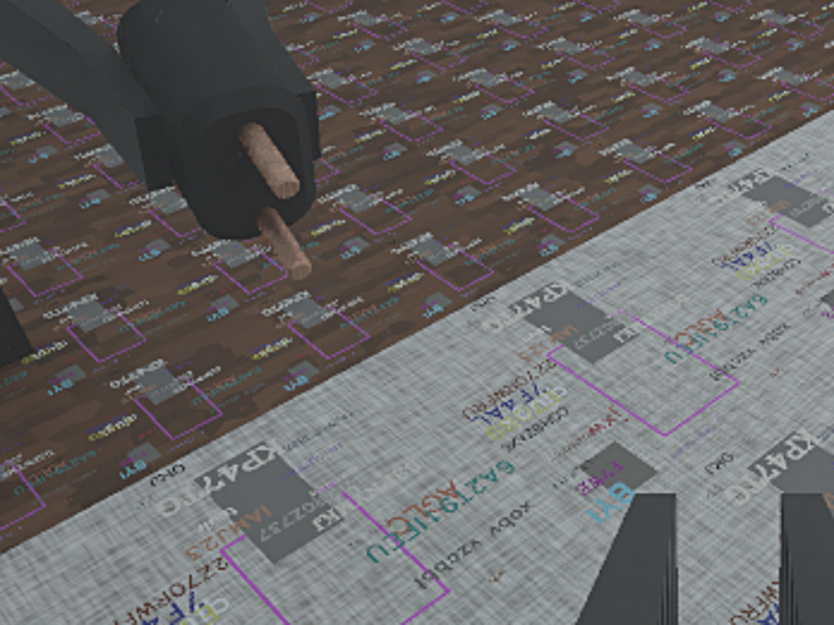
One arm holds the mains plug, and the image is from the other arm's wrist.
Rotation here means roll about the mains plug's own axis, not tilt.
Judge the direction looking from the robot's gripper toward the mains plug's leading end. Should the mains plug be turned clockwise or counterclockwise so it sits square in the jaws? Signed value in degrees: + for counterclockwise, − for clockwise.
+4

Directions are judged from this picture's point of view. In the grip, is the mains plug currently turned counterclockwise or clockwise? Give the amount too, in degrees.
4 degrees counterclockwise

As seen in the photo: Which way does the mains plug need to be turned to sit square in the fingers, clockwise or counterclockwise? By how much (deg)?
4 degrees clockwise
